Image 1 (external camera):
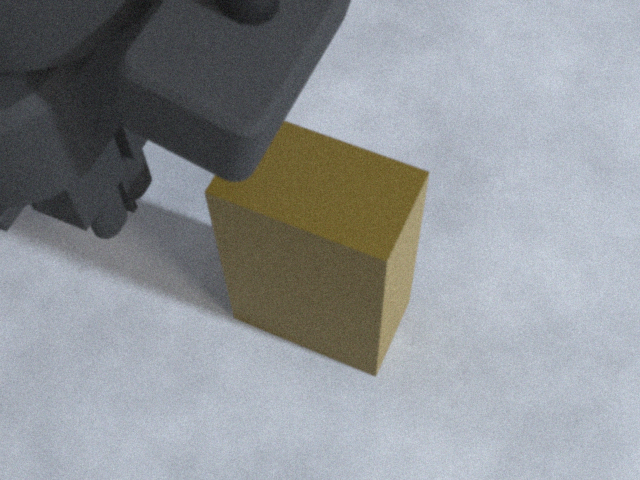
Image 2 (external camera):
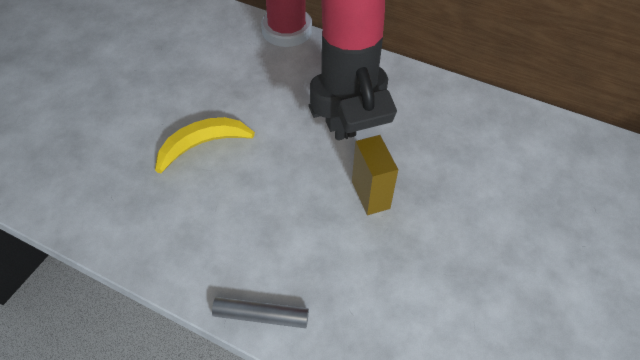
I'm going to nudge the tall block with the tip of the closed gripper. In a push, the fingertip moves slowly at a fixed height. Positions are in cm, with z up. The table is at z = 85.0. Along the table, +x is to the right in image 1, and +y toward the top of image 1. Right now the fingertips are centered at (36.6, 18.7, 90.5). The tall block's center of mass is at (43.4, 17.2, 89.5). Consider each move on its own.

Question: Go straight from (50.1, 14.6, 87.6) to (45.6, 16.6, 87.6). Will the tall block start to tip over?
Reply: No

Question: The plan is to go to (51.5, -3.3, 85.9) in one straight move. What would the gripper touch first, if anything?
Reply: The tall block
